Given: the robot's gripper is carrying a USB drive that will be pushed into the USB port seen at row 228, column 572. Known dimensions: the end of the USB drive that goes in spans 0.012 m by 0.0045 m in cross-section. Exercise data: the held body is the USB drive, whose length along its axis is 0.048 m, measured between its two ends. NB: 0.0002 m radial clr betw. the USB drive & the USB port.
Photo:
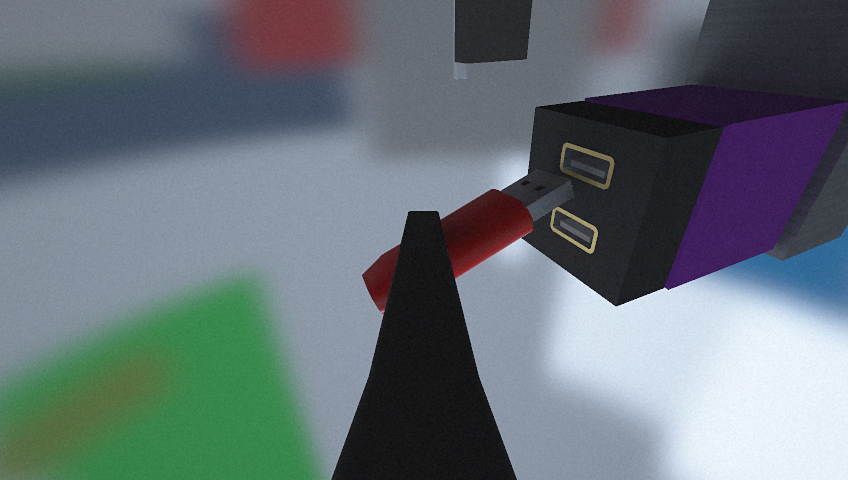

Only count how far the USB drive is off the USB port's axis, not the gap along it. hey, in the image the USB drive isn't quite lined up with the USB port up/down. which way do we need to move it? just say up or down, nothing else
down

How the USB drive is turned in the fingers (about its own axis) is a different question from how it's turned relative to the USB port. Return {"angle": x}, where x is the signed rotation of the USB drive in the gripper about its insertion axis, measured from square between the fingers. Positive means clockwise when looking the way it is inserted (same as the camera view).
{"angle": -7}

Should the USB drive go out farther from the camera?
Yes

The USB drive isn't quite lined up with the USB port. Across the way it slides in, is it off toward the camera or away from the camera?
toward

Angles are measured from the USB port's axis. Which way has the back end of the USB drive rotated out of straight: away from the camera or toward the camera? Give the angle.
Away from the camera, 12°

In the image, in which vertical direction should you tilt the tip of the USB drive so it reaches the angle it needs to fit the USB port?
Down

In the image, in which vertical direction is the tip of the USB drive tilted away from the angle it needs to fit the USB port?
Up

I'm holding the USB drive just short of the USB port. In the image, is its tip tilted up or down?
Up

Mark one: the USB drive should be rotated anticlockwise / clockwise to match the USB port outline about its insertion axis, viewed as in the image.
clockwise

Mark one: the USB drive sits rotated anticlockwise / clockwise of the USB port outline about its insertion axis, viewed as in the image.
anticlockwise

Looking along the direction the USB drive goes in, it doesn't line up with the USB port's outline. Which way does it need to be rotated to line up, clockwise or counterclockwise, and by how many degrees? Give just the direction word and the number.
clockwise 8
